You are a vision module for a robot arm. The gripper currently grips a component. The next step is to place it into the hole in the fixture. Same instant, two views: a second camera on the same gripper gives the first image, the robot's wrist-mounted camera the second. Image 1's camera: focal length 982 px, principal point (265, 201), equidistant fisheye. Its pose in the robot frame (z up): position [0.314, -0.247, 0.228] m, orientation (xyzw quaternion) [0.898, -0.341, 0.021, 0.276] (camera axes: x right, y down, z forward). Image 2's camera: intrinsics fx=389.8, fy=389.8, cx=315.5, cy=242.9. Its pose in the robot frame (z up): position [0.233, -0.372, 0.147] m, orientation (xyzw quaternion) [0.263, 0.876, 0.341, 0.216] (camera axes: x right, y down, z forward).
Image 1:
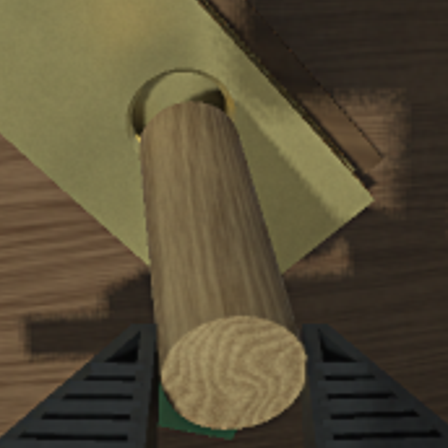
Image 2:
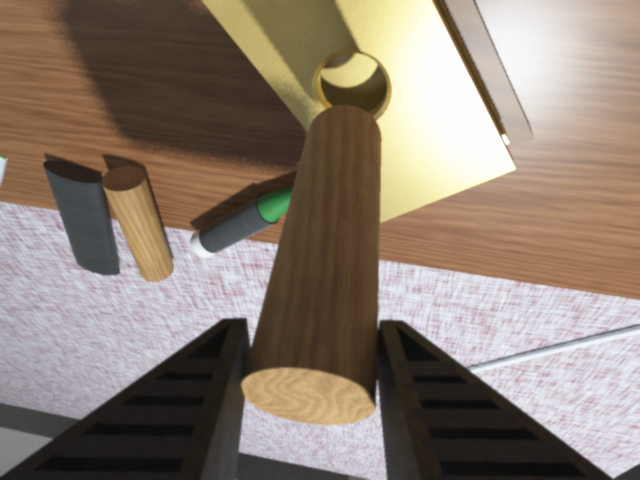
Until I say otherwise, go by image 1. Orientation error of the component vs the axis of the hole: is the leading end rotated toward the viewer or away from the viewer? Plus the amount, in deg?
1° away
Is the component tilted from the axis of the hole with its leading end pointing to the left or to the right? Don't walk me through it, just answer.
right
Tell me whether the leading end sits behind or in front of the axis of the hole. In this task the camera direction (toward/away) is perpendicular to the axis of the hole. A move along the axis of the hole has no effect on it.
in front
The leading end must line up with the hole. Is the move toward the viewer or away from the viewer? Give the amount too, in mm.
3.9 mm away
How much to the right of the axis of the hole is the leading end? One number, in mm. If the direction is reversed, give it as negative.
-0.3
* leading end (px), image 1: (189, 147)
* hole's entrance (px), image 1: (181, 120)
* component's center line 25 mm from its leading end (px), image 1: (201, 208)
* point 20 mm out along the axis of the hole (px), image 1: (195, 159)
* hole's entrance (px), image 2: (351, 91)
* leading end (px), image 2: (344, 139)
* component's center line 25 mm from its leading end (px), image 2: (336, 197)
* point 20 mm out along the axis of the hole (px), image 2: (340, 124)
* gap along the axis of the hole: 21.6 mm
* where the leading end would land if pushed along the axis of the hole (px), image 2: (354, 103)
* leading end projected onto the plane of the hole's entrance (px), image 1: (174, 106)
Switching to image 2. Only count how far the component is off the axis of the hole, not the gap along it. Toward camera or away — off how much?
3.3 mm away from the camera.
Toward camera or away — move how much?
3.3 mm toward the camera.
